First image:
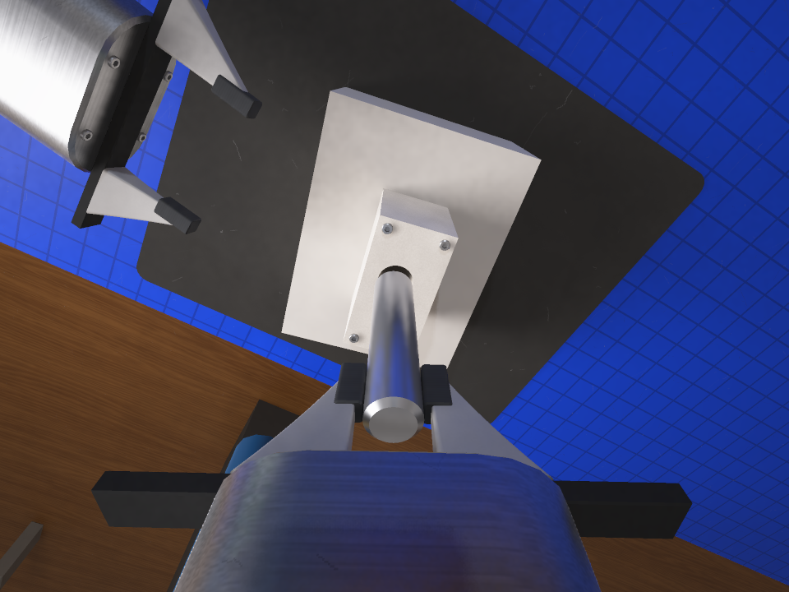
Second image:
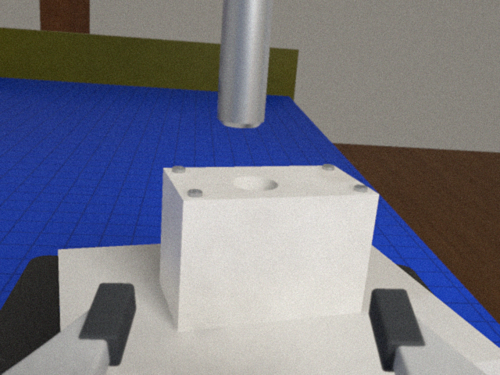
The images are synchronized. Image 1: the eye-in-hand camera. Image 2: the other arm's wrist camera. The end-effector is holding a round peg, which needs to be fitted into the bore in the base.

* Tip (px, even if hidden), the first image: (393, 286)
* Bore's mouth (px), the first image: (395, 281)
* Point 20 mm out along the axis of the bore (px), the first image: (394, 299)
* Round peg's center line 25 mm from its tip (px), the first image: (393, 313)
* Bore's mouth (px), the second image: (254, 183)
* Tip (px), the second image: (240, 124)
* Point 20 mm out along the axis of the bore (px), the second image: (258, 135)
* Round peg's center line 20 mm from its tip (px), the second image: (243, 71)
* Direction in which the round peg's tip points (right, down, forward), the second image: [-0.07, 0.95, 0.30]
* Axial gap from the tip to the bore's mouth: 25.1 mm
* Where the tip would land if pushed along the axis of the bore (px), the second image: (235, 186)
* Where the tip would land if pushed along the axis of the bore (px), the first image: (394, 265)
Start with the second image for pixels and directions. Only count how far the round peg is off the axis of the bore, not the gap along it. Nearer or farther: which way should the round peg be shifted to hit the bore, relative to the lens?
Farther
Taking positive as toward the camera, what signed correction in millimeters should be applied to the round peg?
-6.3 mm
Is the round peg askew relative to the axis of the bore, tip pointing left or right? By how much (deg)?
Right, 1°
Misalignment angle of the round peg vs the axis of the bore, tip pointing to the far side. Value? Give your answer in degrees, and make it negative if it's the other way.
-1
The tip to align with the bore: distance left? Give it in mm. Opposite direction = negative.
-7.6
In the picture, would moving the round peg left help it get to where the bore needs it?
No
